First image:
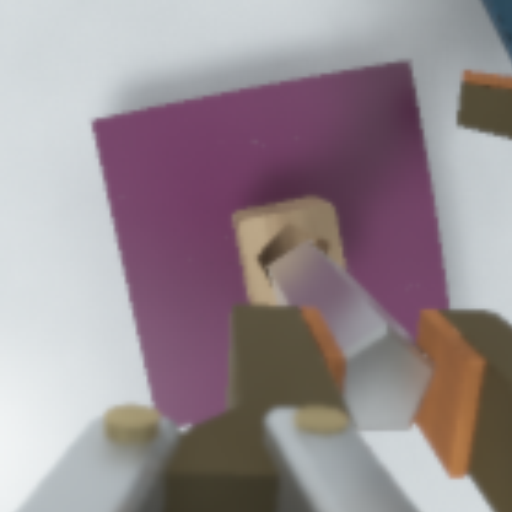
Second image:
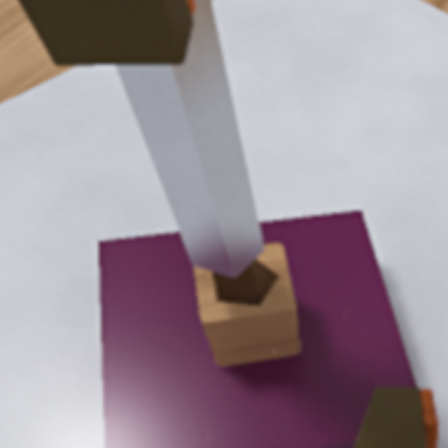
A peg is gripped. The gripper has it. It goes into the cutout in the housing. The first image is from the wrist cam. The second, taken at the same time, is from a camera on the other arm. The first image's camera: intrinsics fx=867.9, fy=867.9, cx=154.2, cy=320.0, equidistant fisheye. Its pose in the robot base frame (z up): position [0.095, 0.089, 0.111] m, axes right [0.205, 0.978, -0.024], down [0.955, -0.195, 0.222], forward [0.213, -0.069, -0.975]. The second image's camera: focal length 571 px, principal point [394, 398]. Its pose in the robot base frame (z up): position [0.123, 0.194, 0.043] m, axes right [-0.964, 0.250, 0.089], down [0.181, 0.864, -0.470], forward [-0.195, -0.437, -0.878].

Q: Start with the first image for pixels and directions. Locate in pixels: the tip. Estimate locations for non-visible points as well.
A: [304, 279]
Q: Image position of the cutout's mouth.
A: [295, 261]
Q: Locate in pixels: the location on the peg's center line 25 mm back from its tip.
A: [328, 312]
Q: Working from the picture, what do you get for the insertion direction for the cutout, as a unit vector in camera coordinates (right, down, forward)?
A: [0.02, -0.22, 0.97]
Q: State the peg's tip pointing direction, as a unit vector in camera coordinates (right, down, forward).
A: [0.01, -0.26, 0.97]
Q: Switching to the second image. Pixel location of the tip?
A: [227, 252]
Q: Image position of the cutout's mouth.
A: [243, 280]
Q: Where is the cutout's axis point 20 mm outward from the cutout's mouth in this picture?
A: [228, 212]
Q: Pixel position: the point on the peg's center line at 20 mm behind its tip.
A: [204, 174]
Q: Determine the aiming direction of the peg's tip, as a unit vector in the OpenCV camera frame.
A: [-0.05, 0.46, 0.89]
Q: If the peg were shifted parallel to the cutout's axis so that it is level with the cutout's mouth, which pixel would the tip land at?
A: [235, 282]
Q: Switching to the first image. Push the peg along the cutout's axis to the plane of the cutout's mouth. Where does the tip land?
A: [297, 270]
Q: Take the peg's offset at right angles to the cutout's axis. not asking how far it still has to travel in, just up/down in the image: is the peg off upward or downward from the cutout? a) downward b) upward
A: a
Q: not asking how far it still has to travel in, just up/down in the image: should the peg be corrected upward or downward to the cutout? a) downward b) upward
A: b
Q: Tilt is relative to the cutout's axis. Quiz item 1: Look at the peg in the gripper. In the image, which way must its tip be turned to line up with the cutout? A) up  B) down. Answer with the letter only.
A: B
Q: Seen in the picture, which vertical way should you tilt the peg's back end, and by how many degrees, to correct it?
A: Up, 2°
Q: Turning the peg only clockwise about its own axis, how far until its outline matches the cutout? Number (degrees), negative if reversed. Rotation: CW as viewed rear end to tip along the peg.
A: -13
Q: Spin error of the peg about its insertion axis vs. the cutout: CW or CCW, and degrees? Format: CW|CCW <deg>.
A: CW 13
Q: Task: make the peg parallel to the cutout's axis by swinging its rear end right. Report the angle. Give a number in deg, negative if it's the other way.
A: -1
